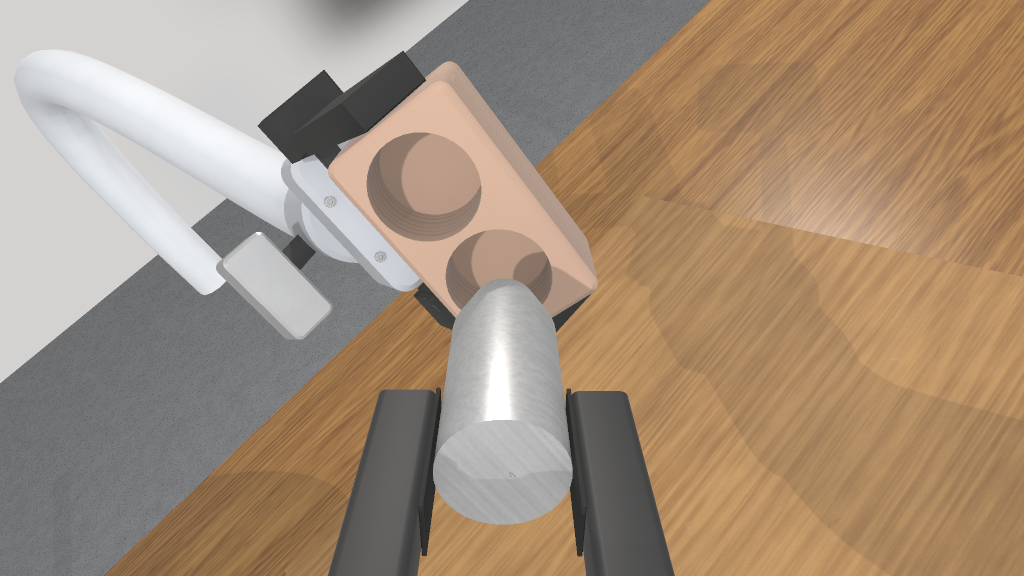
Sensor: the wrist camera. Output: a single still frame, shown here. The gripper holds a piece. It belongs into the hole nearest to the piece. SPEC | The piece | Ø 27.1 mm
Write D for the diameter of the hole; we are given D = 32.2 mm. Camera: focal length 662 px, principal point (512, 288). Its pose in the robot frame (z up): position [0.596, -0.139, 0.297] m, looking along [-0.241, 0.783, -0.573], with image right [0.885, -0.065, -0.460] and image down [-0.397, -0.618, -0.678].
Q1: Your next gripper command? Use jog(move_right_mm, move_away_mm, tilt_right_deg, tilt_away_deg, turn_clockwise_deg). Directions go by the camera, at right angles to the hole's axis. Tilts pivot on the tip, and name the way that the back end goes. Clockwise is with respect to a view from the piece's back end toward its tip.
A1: jog(-1.7, -1.1, 0, 0, 0)
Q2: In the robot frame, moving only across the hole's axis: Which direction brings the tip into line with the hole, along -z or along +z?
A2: +z
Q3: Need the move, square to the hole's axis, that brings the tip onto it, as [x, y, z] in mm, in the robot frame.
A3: [-1.0, 0.3, 1.8]
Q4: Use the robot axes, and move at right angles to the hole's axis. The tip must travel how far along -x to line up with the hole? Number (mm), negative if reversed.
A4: 1.0
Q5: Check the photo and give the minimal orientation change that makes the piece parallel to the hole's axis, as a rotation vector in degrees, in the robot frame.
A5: [0, 0, 0]
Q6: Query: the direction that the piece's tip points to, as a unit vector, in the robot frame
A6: [-0.03, 0.98, -0.19]
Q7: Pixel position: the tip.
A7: (504, 306)
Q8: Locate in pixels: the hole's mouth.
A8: (499, 278)
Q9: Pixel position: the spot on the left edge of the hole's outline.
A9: (445, 277)
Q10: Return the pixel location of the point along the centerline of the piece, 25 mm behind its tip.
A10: (503, 355)
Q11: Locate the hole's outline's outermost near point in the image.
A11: (500, 229)
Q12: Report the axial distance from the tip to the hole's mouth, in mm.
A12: 14.7
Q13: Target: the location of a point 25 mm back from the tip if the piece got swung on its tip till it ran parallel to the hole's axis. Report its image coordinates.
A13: (503, 356)
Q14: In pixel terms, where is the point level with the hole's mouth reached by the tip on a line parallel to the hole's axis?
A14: (504, 282)
